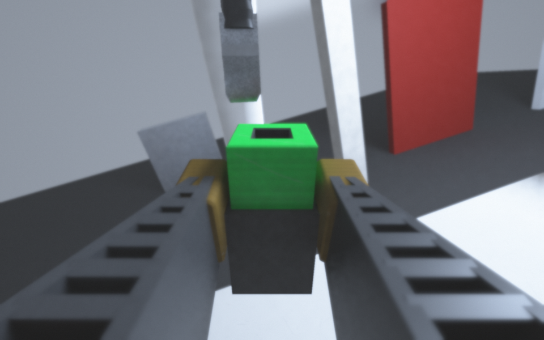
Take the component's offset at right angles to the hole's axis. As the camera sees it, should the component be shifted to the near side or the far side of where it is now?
the near side
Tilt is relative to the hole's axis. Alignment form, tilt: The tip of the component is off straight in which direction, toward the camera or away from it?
The tip is off straight by 9° toward the camera.
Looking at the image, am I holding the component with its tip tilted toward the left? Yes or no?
No
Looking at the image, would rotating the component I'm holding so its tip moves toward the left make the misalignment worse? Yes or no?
No
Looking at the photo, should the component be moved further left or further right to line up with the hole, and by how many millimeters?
Further right, 7 mm
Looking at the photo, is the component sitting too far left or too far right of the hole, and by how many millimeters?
Too far left, 7 mm
